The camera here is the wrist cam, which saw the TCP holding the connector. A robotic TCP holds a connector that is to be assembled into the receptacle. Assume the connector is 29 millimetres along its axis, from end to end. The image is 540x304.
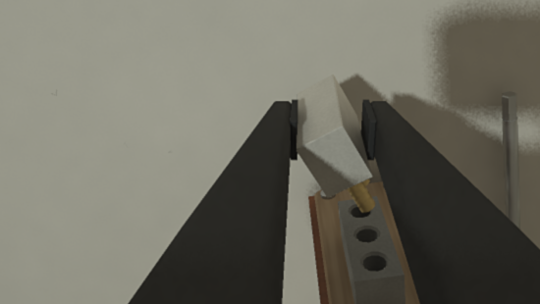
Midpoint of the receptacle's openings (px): (366, 233)
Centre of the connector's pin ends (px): (362, 182)
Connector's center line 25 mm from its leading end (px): (322, 117)
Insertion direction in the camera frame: [0.12, 0.89, 0.43]
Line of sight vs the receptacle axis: 51°
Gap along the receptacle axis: 13 mm
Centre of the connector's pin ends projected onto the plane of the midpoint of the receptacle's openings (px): (365, 217)
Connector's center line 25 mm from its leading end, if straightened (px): (356, 106)

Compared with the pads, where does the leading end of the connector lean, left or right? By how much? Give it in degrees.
Right, 30°

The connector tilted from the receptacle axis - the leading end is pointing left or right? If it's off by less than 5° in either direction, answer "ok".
Right

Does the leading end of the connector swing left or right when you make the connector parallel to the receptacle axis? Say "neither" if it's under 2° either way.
Left

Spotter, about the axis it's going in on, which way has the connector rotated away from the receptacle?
Clockwise

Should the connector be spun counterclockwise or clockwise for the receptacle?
Counterclockwise

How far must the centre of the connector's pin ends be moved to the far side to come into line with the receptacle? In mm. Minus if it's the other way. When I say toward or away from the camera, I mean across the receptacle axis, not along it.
-8

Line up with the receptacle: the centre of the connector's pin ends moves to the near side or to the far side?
Near side
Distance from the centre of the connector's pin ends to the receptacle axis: 8 mm
